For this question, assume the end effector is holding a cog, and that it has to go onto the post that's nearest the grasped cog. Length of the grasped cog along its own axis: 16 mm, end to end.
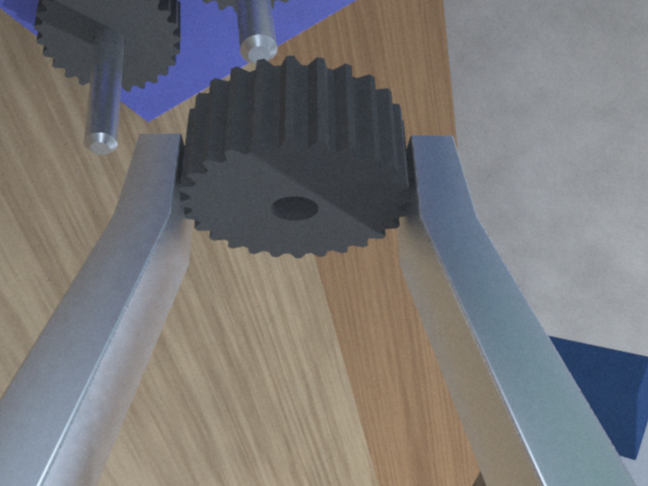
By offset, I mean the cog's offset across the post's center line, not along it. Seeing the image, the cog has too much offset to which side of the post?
The right
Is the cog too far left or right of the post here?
right
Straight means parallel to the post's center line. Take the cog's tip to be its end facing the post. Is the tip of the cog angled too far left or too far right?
Too far right
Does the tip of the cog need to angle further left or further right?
Further left
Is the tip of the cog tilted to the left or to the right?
The tip is tilted to the right.
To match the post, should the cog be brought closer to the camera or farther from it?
Farther
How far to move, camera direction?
3 mm away from the camera.
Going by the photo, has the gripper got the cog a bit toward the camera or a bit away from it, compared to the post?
A bit toward the camera, 3 mm.
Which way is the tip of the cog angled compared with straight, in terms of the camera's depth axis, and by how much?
Toward the camera, 4°
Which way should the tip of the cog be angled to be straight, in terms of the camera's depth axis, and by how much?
Away from the camera, 4°
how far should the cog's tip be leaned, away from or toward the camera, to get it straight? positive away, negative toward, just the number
+4°
